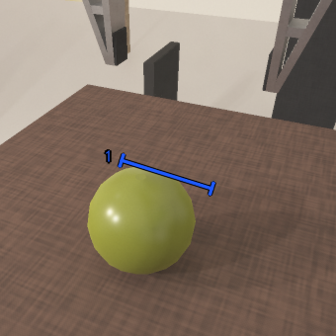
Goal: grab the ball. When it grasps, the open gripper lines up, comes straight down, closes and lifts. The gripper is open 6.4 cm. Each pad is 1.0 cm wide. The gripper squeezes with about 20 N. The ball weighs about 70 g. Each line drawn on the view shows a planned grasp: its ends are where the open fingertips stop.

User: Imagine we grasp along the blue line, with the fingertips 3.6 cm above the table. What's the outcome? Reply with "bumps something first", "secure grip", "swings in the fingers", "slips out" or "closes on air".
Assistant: closes on air
